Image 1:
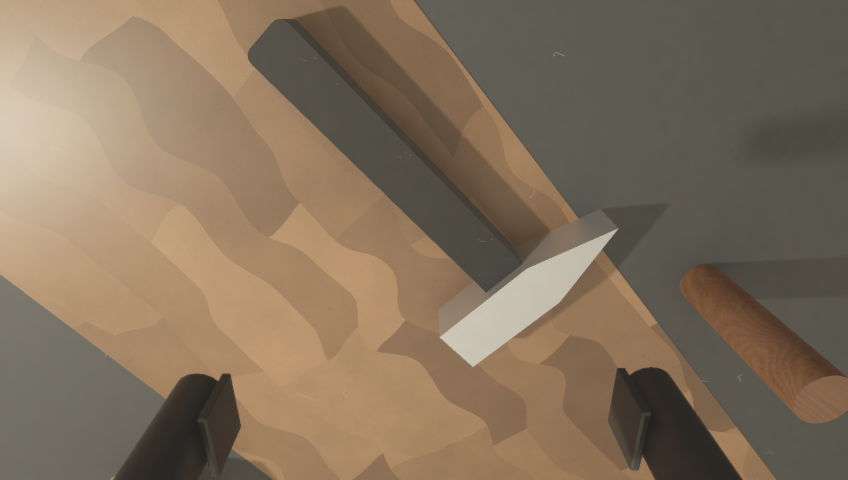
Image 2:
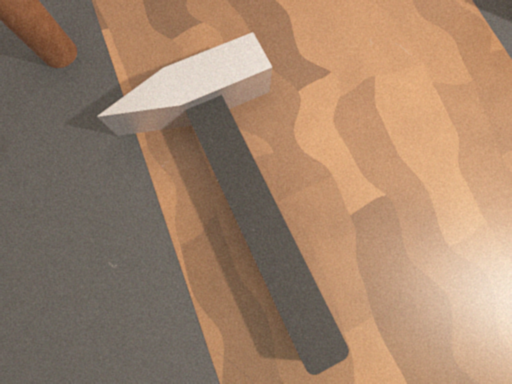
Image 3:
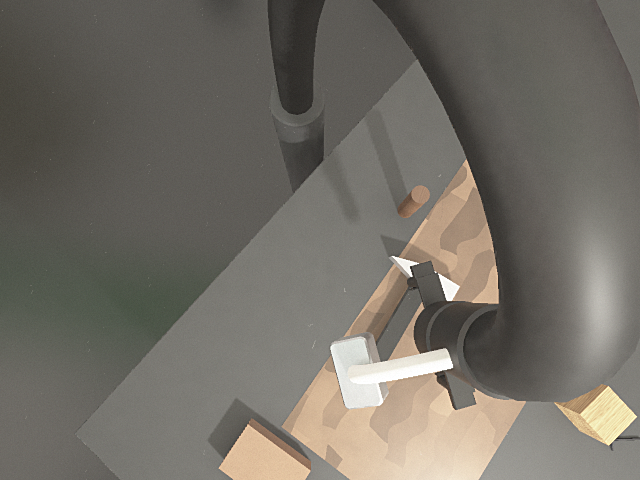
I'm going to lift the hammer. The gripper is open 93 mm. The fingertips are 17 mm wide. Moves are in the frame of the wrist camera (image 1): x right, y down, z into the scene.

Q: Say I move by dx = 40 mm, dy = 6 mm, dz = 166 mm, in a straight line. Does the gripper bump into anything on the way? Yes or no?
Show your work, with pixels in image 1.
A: Path of the gripper's tip: (424, 397) to (493, 318)
Height above the table: 158 mm to 9 mm
Nothing is in the way.
Answer: No
